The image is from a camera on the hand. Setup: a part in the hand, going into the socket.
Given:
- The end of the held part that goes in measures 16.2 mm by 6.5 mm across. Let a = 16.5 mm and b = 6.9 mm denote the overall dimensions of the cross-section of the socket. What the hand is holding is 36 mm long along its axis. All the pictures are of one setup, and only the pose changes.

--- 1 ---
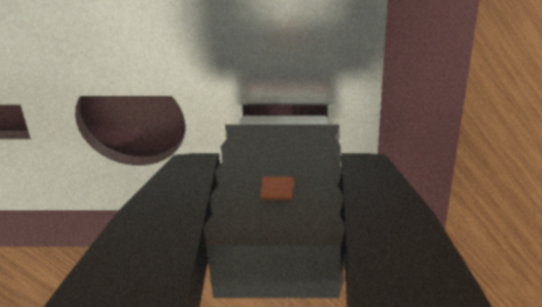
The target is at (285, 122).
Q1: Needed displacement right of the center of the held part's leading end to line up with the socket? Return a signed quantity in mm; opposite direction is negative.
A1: 0.0
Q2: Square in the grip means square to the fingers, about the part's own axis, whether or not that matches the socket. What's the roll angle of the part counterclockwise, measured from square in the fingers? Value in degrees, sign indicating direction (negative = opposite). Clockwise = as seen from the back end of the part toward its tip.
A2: 0
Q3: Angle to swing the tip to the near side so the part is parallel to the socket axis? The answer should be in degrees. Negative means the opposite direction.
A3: 0
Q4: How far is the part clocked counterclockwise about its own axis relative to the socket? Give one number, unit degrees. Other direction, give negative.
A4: 0
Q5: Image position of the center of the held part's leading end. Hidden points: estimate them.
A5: (284, 129)
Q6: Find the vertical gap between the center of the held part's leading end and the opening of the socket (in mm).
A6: 2.5

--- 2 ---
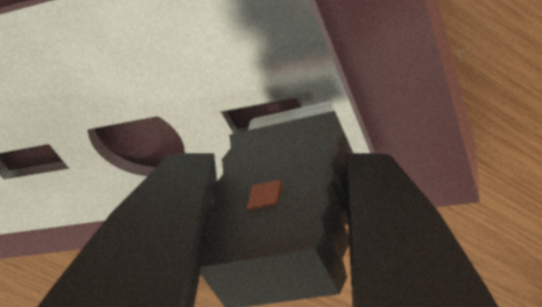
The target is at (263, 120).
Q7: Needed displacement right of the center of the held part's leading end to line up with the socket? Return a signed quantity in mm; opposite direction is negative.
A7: -6.4
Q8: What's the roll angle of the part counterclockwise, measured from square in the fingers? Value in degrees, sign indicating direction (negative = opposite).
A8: 20
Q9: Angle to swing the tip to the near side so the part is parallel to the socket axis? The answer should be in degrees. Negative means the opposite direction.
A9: 3
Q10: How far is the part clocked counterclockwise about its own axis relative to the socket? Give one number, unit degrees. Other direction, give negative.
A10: 1
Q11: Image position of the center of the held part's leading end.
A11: (297, 122)
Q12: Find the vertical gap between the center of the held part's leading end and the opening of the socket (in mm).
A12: 4.1

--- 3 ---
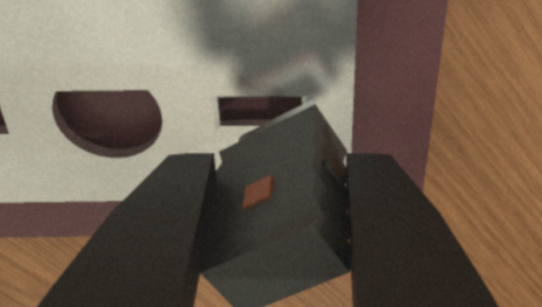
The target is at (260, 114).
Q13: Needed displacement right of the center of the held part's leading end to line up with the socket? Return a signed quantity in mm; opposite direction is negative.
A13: -4.8
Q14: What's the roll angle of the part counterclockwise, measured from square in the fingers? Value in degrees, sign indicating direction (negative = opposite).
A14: 30
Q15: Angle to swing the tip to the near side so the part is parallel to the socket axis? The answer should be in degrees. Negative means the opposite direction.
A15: 2
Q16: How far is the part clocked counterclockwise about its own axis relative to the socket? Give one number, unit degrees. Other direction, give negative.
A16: 30
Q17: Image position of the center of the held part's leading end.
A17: (284, 129)
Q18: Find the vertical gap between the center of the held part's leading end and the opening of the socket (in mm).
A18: 5.3

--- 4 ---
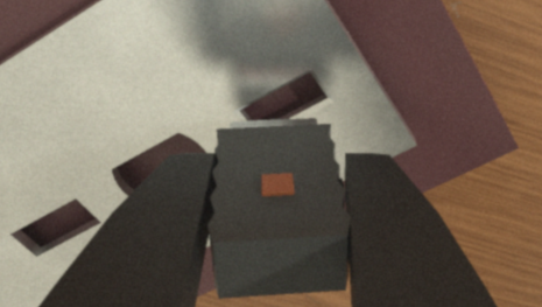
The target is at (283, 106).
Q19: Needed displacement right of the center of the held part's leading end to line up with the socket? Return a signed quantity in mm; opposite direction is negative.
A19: 1.6
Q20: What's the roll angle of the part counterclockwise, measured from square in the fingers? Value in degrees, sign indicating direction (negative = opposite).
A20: 0
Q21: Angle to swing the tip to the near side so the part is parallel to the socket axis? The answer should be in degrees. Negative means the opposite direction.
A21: 2
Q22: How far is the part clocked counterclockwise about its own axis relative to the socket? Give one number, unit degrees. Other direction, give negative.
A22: -31
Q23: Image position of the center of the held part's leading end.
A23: (273, 133)
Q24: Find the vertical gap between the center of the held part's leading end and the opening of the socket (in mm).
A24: 6.3

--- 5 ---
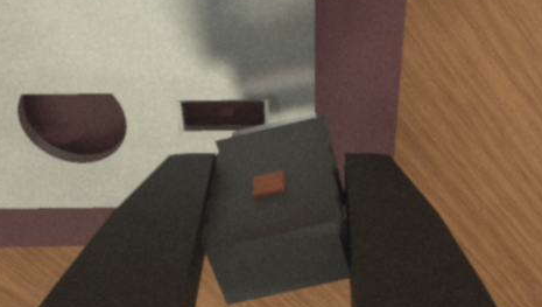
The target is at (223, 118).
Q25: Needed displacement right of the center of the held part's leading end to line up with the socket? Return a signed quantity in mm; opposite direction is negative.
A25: -11.0
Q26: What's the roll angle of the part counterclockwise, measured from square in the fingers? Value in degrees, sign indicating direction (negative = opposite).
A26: 13
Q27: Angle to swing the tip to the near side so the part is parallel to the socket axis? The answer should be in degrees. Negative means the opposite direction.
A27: 4
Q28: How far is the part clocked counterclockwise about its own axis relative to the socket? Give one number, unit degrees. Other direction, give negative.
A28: 13
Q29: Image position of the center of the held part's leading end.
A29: (278, 135)
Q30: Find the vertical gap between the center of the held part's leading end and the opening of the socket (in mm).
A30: 6.6

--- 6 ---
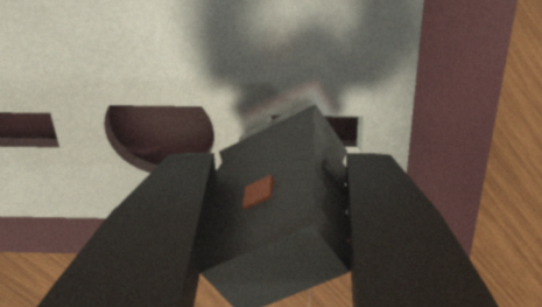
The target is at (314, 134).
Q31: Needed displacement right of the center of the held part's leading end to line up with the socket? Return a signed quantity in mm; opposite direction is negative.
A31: 5.8
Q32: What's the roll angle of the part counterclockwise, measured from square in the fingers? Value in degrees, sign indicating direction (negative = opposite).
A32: 30
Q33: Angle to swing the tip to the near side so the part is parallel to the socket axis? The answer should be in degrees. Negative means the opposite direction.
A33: 0
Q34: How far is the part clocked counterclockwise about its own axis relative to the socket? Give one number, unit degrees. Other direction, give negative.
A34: 30
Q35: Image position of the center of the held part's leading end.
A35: (284, 129)
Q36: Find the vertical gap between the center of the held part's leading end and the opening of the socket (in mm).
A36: 0.4

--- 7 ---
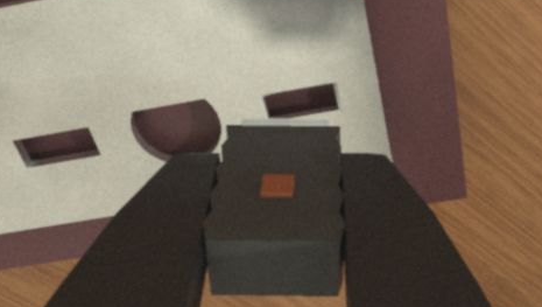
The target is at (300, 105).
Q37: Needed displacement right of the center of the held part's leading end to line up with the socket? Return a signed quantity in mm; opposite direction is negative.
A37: 2.7
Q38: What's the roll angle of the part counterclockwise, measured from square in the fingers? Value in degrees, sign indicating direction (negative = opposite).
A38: -1
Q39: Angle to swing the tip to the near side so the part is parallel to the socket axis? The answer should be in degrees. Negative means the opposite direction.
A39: 0
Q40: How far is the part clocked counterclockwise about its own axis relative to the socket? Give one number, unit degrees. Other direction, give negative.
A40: -12
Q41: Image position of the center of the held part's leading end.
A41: (285, 132)
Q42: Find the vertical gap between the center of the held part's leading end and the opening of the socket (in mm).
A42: 24.1

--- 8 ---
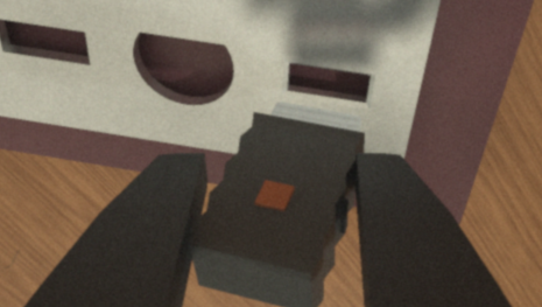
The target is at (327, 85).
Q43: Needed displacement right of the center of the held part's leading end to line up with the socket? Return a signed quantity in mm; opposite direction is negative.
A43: 0.0
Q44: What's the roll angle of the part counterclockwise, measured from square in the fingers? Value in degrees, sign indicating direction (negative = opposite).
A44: 1
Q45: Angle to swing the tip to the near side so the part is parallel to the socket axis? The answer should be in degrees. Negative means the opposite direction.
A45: -6
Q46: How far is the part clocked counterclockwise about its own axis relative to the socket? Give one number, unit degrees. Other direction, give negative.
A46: 5
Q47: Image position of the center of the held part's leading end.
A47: (319, 121)
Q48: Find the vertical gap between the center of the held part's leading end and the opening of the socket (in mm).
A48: 11.5
